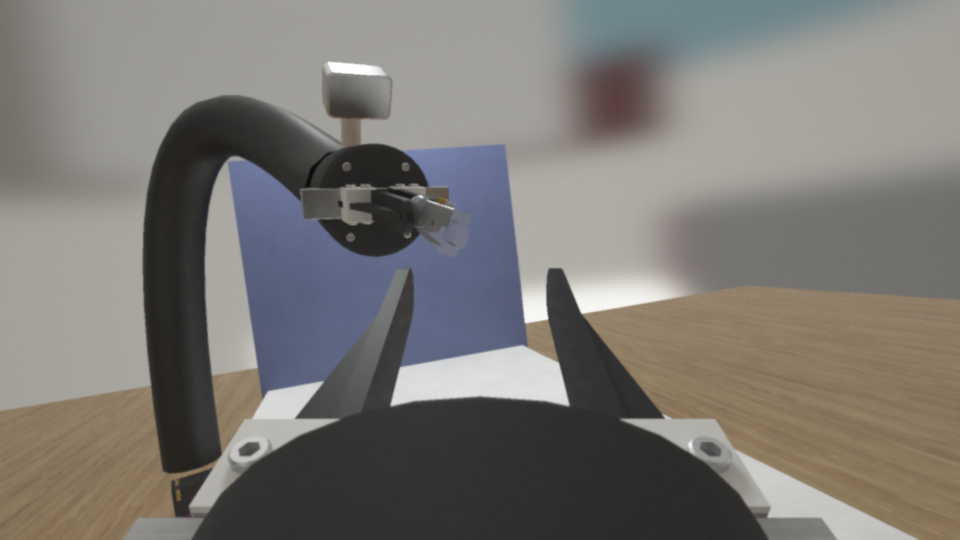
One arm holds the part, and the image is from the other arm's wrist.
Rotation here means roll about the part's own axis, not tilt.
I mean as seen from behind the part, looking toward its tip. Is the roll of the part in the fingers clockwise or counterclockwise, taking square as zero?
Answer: counterclockwise

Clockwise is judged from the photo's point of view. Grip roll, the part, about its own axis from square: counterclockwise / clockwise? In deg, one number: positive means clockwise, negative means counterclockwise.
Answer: 19

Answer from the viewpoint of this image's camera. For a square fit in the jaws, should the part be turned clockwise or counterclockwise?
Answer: counterclockwise

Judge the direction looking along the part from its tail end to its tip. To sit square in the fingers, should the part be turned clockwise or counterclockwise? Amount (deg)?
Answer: clockwise, 19 degrees
